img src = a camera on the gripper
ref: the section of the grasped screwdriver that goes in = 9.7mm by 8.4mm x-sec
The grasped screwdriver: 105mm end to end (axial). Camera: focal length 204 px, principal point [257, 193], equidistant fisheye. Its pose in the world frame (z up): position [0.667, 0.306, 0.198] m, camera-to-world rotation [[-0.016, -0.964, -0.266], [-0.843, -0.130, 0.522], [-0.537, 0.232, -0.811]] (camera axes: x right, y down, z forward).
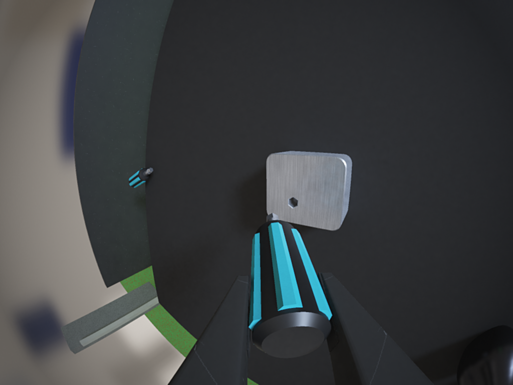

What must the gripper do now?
Tilt the grasped screwdriver's tail end 33° left, pivoting on its tip. Shift the grasped screwdriver 2 mm right and 3 mm up in the image. Then guide it straight in.
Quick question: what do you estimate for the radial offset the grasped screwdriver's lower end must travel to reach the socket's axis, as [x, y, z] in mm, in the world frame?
[2.8, -1.9, 0.0]
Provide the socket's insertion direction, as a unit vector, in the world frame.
[0.00, 0.00, -1.00]
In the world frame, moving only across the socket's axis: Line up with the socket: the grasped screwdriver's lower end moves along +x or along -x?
+x
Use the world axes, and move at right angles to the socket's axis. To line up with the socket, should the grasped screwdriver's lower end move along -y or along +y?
-y
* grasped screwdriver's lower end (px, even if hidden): [272, 218]
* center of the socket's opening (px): [292, 202]
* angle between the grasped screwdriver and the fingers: 11°
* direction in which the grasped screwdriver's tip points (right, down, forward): [0.00, -0.27, 0.96]
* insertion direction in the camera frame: [0.54, -0.23, 0.81]
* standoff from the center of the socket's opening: 35 mm
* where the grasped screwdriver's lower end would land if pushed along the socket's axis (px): [290, 205]
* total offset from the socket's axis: 3 mm
